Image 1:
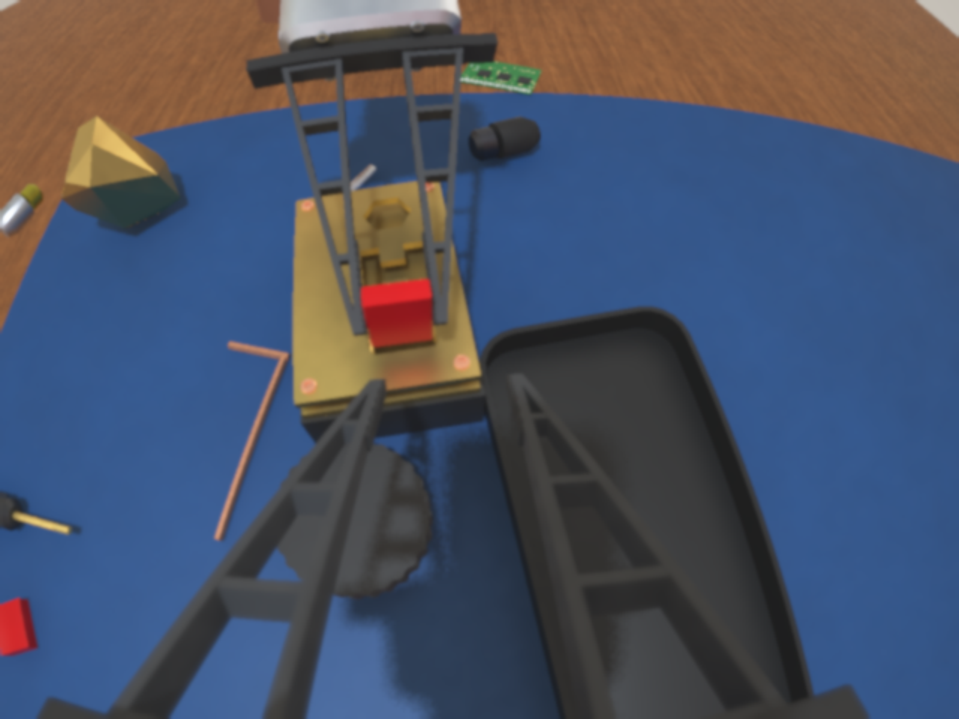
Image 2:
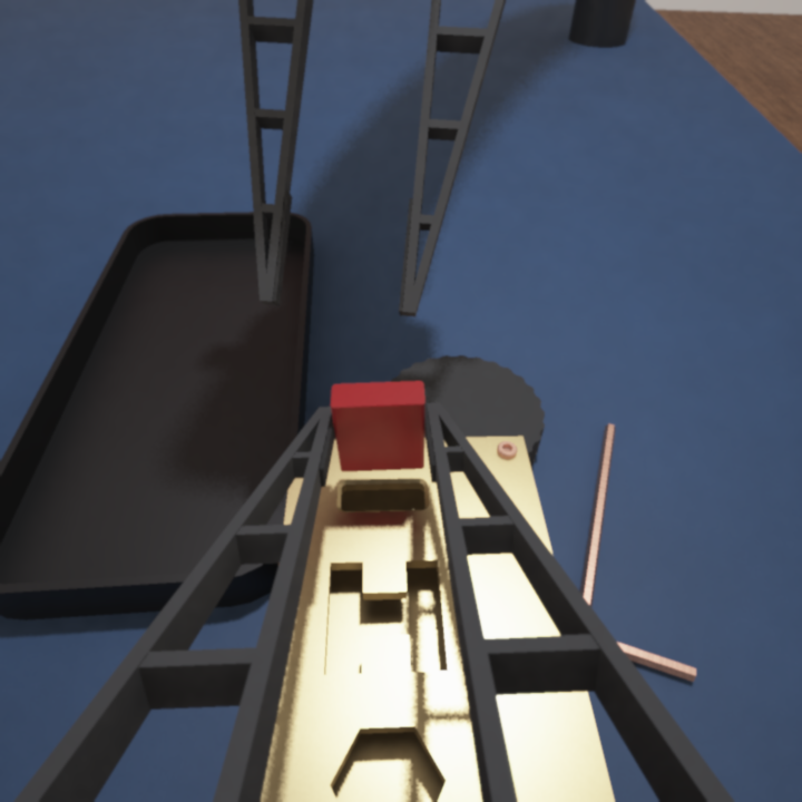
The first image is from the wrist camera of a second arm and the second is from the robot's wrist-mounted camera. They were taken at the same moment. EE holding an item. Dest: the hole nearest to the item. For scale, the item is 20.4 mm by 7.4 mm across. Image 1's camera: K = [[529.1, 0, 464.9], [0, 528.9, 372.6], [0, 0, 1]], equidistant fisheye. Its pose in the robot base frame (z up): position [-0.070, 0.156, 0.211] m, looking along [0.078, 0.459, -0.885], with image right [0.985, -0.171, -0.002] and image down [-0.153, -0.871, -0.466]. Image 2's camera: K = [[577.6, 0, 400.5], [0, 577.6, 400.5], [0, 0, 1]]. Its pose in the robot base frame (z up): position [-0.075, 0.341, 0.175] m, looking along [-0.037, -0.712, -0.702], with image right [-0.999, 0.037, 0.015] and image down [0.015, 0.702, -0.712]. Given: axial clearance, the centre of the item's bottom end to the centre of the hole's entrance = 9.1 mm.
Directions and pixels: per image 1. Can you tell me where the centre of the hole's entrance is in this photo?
(402,338)
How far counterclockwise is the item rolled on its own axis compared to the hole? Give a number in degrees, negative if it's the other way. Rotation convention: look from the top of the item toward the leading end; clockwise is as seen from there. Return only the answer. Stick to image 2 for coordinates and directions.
0
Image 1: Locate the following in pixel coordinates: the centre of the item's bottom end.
(401,334)
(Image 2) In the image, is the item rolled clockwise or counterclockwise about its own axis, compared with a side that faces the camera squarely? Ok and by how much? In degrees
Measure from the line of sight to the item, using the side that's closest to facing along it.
Clockwise, 3°
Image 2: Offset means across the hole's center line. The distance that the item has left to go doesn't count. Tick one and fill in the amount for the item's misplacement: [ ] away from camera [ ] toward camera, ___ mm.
Away from camera, 4.1 mm
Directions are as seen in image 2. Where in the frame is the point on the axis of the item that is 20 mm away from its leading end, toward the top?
(378,402)
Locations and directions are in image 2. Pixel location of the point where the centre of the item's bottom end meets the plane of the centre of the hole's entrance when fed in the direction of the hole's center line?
(382,481)
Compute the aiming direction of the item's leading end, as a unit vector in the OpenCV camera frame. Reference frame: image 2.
[0.02, 0.70, 0.71]
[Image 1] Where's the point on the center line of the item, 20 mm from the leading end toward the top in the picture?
(396,297)
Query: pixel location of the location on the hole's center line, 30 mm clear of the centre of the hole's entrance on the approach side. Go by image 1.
(392,285)
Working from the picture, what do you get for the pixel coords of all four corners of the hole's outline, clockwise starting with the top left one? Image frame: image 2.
(341,482), (424,480), (426,507), (340,509)
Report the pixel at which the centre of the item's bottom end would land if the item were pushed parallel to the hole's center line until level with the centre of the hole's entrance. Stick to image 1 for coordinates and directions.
(404,348)
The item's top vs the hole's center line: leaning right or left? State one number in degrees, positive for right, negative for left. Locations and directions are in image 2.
-2
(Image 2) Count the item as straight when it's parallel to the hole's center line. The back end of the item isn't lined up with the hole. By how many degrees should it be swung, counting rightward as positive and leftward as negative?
+2°
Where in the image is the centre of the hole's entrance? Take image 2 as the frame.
(383,494)
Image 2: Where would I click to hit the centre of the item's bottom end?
(382,459)
